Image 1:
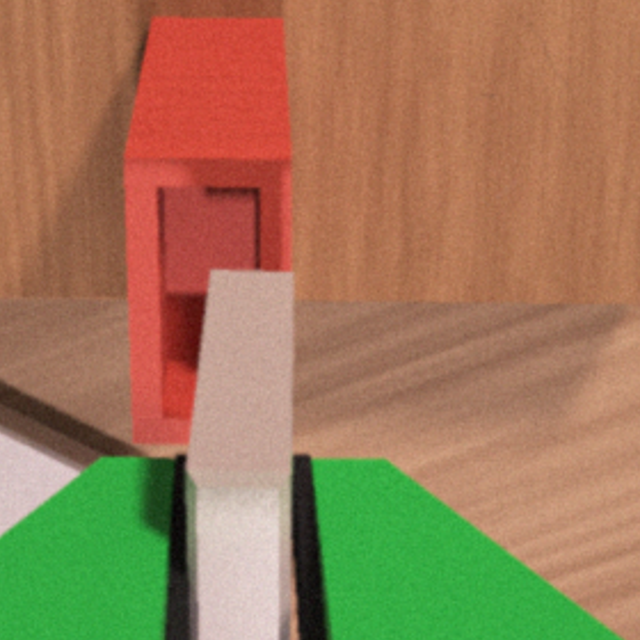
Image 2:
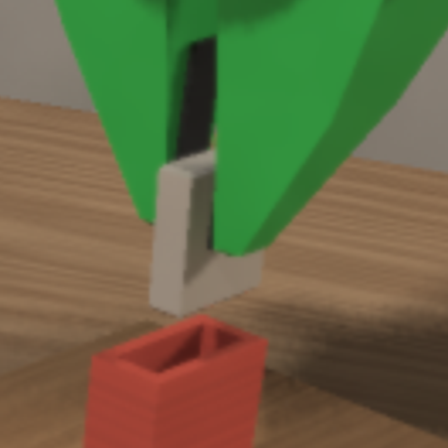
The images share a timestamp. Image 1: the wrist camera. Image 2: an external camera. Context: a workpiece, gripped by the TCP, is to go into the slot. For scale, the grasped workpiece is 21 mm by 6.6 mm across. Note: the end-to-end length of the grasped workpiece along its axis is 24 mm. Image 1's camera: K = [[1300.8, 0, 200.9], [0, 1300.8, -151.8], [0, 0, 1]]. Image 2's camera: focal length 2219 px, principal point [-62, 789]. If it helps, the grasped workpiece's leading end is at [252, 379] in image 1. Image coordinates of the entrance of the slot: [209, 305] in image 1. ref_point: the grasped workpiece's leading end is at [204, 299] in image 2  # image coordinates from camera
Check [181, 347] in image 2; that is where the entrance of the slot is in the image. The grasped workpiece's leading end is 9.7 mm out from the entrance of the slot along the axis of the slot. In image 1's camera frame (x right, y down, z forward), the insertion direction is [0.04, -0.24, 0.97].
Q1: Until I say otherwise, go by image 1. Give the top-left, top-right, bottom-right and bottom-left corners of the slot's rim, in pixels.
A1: [156, 186], [260, 187], [260, 420], [161, 418]
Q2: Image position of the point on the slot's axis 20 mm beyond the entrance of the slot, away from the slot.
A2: [201, 463]
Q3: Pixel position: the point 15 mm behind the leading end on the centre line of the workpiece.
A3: [244, 516]
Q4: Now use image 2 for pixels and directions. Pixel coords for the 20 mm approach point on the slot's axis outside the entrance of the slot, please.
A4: [195, 231]
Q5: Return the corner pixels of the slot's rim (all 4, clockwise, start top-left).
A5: [115, 356], [203, 322], [245, 338], [157, 374]
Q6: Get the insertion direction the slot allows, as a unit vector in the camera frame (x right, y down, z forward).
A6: [-0.06, 0.83, 0.56]
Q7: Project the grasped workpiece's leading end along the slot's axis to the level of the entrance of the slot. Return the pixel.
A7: [197, 355]
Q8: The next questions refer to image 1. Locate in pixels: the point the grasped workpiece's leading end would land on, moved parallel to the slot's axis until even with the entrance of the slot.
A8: [252, 309]
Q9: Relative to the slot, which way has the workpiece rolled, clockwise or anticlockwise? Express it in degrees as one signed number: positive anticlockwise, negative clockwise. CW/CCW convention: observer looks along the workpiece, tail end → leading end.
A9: 0.0
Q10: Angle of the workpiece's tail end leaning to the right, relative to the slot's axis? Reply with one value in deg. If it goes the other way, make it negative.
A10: -2.2
